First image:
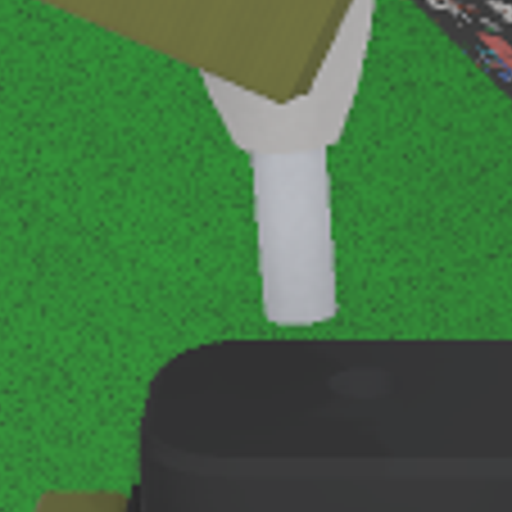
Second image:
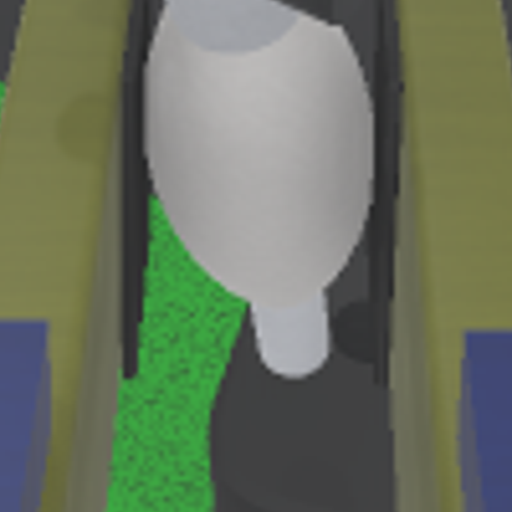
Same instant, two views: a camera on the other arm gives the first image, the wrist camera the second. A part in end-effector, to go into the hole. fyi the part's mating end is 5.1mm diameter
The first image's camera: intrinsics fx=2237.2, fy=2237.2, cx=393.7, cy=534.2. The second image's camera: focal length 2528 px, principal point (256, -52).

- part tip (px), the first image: (301, 313)
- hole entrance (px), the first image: (365, 383)
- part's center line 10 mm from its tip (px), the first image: (290, 174)
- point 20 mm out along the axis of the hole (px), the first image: (363, 100)
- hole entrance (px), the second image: (367, 330)
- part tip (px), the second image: (295, 345)
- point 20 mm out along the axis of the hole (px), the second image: (371, 181)
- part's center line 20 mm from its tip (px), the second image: (271, 204)
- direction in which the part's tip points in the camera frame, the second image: [0.09, 0.58, 0.81]
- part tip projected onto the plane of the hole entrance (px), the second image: (295, 369)
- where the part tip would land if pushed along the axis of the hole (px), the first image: (301, 360)
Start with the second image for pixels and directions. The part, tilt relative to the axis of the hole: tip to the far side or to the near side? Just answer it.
far side
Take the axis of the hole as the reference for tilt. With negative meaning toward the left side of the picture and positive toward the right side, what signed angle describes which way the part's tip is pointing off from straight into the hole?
+4°
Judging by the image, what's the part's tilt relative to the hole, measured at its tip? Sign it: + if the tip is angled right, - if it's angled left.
4°
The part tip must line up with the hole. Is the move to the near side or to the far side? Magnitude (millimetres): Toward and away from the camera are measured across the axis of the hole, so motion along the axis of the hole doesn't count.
3 mm to the far side
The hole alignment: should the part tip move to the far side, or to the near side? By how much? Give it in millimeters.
3 mm to the far side
